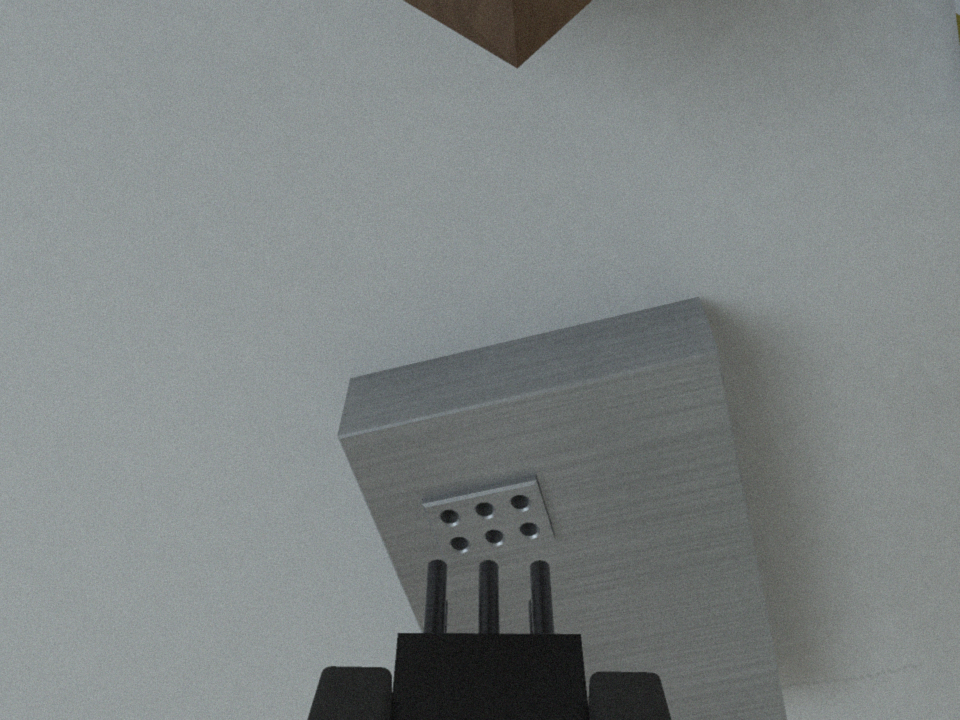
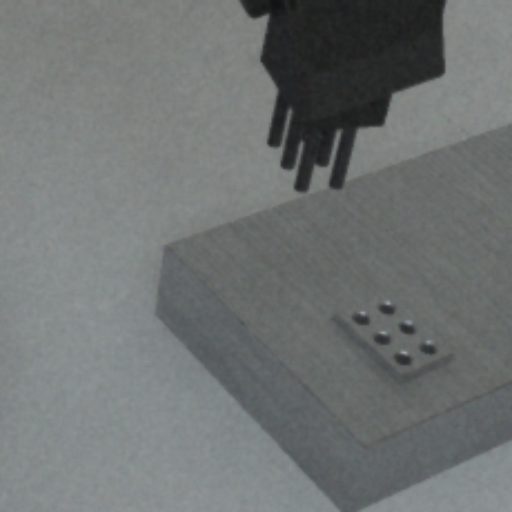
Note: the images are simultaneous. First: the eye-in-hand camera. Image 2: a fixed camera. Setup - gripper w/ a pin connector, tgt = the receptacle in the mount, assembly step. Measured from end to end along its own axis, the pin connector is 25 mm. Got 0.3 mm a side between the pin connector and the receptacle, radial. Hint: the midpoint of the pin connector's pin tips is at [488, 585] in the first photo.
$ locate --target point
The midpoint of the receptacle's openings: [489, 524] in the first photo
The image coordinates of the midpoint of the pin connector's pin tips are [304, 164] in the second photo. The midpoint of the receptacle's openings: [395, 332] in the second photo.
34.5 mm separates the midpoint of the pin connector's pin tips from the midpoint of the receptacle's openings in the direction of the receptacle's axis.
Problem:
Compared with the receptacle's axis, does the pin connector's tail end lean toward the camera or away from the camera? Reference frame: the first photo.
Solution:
Away
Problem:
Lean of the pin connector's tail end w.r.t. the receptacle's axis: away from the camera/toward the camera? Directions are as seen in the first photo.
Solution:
Away
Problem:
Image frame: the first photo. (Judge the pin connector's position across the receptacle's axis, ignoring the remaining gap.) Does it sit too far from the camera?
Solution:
No.
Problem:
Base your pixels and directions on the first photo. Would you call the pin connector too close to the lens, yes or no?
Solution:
Yes
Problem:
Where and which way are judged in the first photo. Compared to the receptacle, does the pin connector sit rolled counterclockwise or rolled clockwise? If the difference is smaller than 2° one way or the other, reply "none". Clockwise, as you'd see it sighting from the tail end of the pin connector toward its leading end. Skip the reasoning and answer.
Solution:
Clockwise
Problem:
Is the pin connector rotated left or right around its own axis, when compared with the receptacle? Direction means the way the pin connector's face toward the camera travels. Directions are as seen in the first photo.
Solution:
Right
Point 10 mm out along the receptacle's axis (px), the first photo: [488, 574]
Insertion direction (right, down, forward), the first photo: [0.01, -0.52, 0.85]
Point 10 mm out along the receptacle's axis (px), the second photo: [408, 282]
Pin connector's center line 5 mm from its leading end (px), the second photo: [311, 133]
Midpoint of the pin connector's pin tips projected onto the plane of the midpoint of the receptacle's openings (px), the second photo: [266, 352]
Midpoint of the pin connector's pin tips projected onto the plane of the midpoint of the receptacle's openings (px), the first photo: [490, 397]
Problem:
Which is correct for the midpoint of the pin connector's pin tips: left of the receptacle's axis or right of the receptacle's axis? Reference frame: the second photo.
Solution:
Left
